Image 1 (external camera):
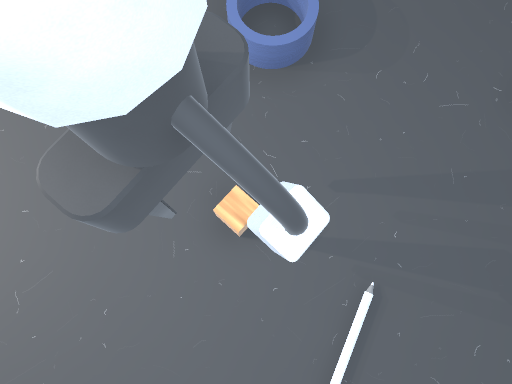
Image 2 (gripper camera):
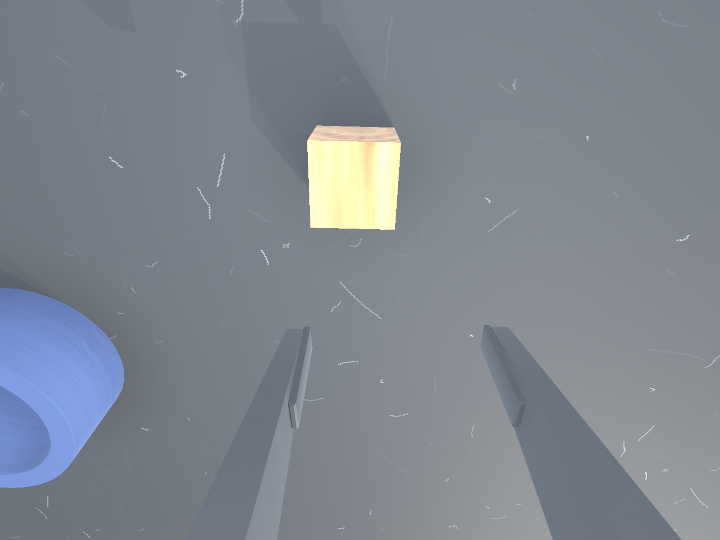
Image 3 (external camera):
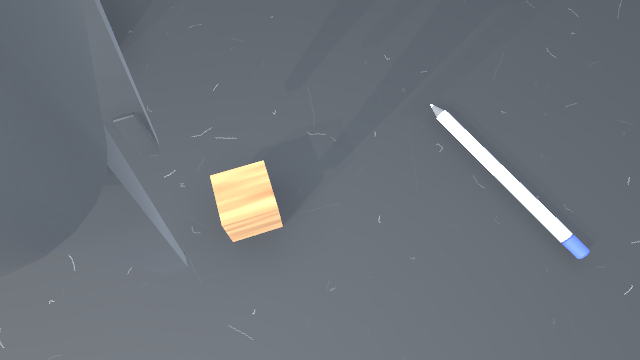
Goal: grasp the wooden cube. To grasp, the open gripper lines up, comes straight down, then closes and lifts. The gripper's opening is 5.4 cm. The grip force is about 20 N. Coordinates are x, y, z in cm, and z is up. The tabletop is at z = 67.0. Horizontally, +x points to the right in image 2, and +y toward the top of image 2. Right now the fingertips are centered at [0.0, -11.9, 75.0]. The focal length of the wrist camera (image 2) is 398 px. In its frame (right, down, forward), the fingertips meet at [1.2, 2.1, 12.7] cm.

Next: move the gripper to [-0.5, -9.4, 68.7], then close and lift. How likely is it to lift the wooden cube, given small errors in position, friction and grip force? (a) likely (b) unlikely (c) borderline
c
